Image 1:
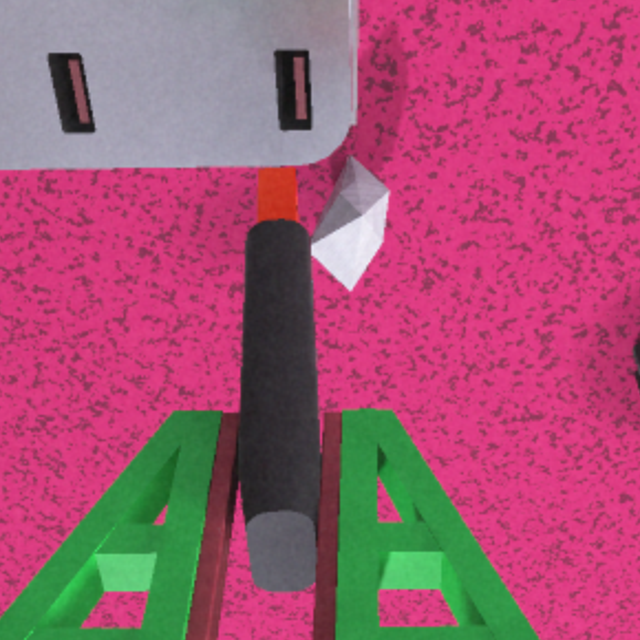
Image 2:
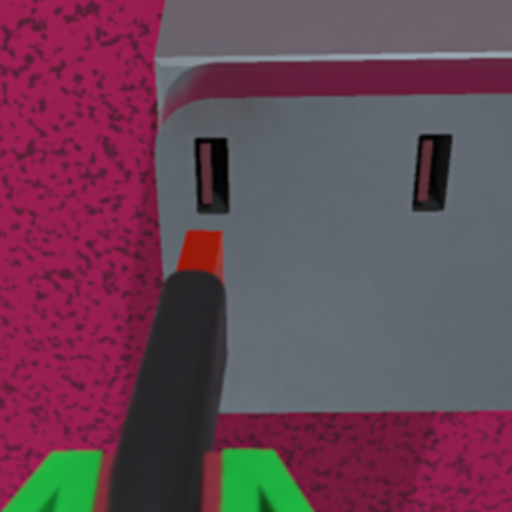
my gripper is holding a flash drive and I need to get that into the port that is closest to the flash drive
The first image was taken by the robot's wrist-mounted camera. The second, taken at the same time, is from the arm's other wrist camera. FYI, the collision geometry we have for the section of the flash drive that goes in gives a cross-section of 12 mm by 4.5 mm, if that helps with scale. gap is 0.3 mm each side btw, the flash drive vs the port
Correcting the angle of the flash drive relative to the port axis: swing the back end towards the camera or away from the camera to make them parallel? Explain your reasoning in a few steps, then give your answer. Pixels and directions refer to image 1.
Tip at (279, 208)
50 mm back along its center line: (282, 529)
If it were straight, that would be at (241, 504)
The difference has a component of 22.0 px away from the camera
At about 7.96 px/mm, that's 22.0 / 7.96 = 2.8 mm
Its back end leans asin(2.8 / 50) = 3° that way, so its tip points towards the camera
Answer: Towards
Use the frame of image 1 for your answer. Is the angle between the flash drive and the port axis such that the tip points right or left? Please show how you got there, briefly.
Tip at (279, 208)
50 mm back along its center line: (282, 529)
If it were straight, that would be at (241, 504)
The difference has a component of 44.6 px right
At about 11.57 px/mm, that's 44.6 / 11.57 = 3.9 mm
Its back end leans asin(3.9 / 50) = 4° that way, so its tip points left
Answer: Left
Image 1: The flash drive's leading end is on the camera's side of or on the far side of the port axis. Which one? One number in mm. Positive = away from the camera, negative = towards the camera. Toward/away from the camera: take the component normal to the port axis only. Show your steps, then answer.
Image 1: tip at (279, 208), port at (293, 91)
Image 2: tip at (206, 273), port at (212, 176)
Let g be the gap along the axis, d the offset away from image 1's camera, and s the offset to the right in image 1
s ≈ 0.2 mm
In image 1 it looks 14.2 mm out along the axis: 0.41 g + 0.91 d = 14.2
In image 2 it looks 11.8 mm out along the axis: 0.44 g - 0.89 d - 0.08 s = 11.8
Solving: g = 30.6 mm, d = 1.8 mm
Answer: 1.8
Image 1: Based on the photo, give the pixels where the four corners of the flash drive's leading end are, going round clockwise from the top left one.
(257, 167), (295, 165), (300, 247), (265, 248)
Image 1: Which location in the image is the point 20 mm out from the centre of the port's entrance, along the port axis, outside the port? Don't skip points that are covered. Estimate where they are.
(285, 155)
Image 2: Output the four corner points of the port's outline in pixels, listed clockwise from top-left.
(193, 137), (228, 136), (230, 214), (197, 214)
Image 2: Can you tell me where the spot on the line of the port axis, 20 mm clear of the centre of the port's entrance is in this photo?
(208, 244)
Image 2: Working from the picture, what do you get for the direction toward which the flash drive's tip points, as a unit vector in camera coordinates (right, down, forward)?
[0.08, -0.56, 0.82]
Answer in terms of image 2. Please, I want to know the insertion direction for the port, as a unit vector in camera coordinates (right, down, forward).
[0.01, -0.62, 0.79]
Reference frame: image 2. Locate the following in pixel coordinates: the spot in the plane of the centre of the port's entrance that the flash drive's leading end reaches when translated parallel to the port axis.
(212, 164)
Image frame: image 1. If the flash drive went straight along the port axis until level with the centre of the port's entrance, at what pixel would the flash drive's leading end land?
(293, 103)
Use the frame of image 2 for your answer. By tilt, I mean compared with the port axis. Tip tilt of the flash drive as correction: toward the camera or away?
As correction, the tip should be tilted 4° toward the camera.
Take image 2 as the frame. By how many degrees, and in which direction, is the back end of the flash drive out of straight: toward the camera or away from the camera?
4°, toward the camera
